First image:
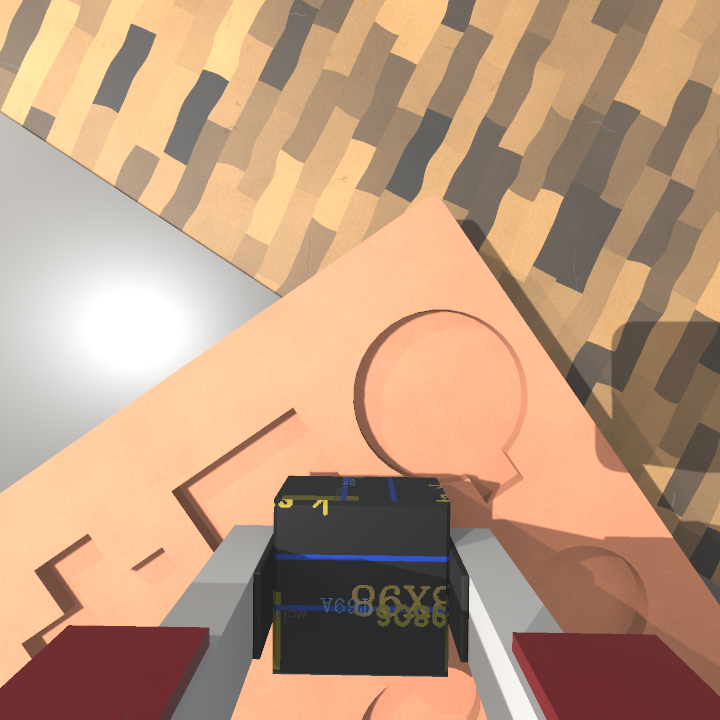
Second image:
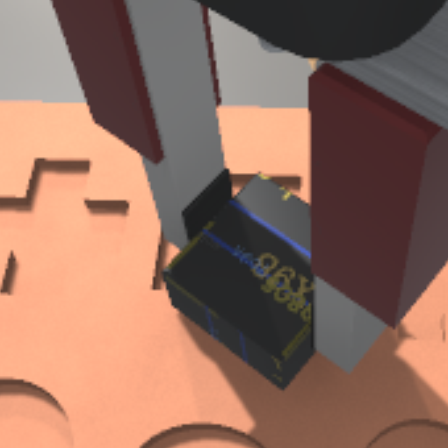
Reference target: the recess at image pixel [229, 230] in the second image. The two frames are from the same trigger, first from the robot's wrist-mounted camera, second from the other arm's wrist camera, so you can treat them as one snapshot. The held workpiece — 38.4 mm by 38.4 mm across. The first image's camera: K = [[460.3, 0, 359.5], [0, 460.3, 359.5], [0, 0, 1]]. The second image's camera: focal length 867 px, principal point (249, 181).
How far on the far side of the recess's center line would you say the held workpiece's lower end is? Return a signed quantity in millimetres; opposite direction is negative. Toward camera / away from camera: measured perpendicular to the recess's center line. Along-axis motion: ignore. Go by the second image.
-23.2
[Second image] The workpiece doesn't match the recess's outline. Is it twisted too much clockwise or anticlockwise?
clockwise
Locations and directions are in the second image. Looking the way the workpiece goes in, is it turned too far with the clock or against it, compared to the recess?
With it
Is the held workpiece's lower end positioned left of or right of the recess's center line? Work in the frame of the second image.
Right
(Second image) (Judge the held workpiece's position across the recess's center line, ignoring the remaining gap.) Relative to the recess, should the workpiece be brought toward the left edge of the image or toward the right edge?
It should be brought toward the left edge.
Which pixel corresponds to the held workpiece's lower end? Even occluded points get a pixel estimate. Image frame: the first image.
(361, 548)
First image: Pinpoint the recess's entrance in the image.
(274, 510)
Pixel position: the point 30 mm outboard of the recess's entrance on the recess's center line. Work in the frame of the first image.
(245, 561)
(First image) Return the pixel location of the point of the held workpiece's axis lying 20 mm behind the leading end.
(361, 587)
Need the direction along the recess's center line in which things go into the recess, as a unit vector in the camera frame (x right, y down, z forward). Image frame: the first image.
[0.01, -0.01, 1.00]
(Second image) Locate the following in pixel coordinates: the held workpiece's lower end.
(272, 296)
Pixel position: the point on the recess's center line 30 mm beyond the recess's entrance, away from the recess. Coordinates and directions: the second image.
(219, 171)
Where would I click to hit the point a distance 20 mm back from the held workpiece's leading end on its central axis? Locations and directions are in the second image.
(268, 260)
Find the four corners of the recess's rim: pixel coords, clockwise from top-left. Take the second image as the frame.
(170, 171), (301, 176), (294, 296), (151, 290)
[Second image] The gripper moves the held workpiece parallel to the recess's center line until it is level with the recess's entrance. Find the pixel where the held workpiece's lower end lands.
(272, 299)
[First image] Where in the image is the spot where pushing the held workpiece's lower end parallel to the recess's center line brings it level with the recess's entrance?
(361, 545)
